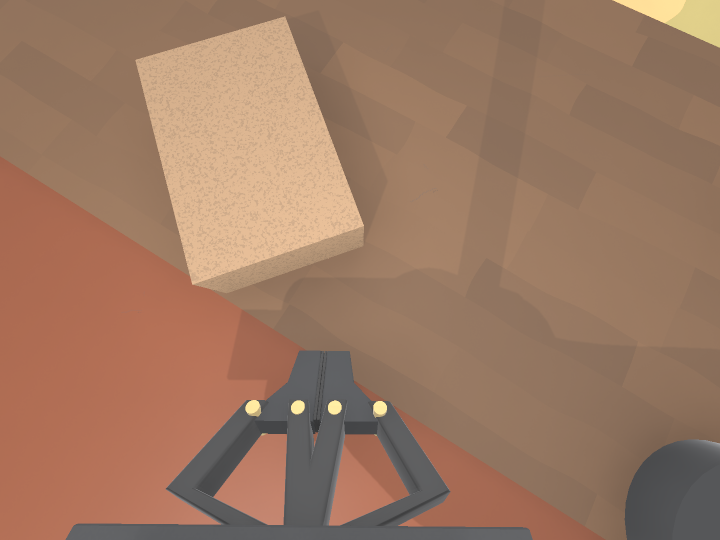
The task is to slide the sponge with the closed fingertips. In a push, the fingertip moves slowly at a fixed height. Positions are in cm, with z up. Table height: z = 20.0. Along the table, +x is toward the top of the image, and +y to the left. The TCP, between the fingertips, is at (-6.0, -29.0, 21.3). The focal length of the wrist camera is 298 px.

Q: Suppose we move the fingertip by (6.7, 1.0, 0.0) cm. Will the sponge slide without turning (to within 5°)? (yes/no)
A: no
